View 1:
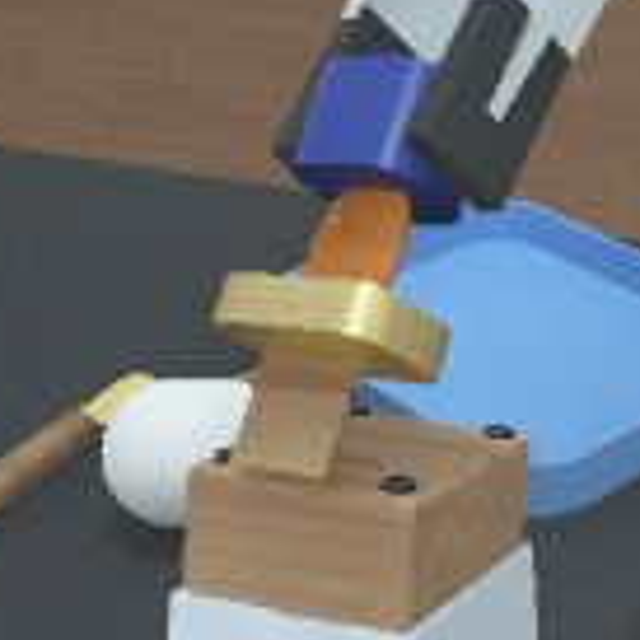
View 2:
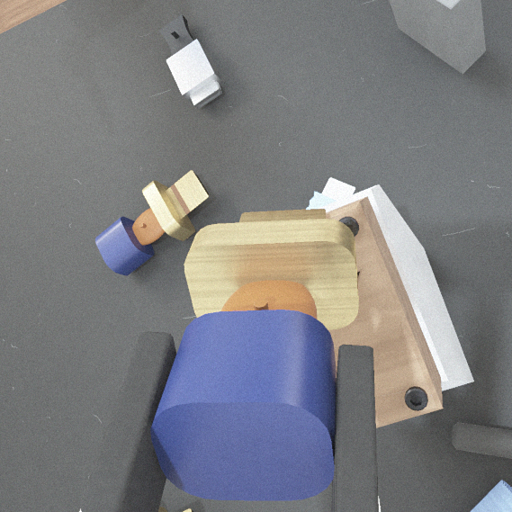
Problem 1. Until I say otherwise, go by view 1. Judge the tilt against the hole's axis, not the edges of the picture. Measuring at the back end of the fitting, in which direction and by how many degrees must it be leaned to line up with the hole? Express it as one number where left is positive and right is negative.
+14°
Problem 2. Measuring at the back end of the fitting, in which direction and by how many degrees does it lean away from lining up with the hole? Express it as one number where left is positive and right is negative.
-14°
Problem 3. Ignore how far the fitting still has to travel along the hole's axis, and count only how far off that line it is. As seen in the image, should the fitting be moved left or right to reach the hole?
Right
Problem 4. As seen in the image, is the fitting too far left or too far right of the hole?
Too far left
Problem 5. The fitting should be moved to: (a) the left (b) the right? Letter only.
b
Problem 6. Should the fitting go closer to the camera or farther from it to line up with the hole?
Farther
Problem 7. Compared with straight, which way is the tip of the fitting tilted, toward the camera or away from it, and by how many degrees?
Toward the camera, 23°
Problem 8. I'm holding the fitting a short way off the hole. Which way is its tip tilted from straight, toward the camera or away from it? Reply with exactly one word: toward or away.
toward
